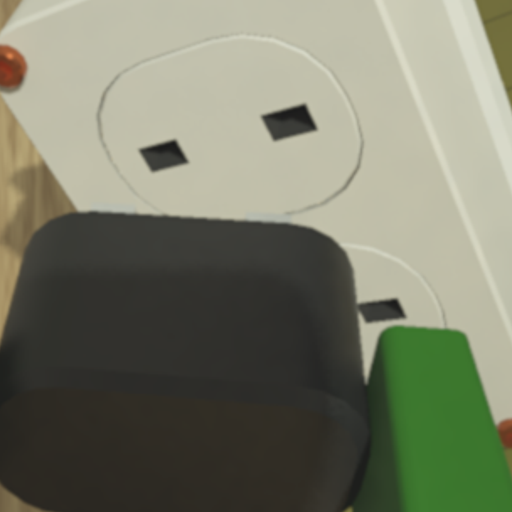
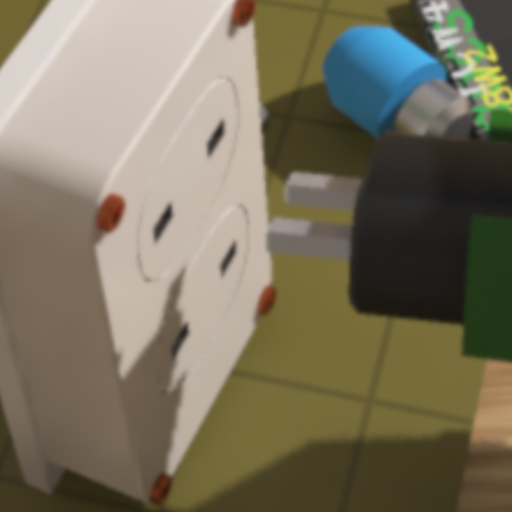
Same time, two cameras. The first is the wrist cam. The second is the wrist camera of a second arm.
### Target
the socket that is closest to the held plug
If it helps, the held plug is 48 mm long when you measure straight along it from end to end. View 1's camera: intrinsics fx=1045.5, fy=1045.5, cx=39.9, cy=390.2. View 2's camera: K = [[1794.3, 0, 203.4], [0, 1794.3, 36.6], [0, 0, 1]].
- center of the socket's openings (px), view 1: (223, 140)
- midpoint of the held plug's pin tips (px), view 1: (189, 218)
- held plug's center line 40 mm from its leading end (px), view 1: (173, 412)
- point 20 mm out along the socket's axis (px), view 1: (186, 226)
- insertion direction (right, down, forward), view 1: [0.37, -0.75, 0.55]
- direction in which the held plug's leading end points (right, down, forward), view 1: [0.15, -0.69, 0.71]
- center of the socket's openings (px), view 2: (189, 179)
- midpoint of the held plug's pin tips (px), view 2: (278, 210)
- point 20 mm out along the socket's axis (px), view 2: (285, 214)
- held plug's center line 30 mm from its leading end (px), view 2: (439, 226)
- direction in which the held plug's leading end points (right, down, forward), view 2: [-0.98, -0.08, 0.19]
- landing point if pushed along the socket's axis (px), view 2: (190, 178)
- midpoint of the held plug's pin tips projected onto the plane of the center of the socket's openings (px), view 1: (224, 139)
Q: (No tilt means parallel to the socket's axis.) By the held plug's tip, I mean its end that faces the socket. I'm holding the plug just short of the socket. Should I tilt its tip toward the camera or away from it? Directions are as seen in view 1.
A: Toward the camera.
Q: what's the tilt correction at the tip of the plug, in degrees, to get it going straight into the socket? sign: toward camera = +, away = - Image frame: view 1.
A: +12°
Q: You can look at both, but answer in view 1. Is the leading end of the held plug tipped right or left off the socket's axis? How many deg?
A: left, 11 degrees
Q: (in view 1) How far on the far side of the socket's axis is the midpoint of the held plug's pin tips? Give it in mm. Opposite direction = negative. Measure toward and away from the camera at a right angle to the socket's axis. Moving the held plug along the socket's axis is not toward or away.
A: -0.2
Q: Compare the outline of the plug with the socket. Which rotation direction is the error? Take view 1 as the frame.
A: Clockwise
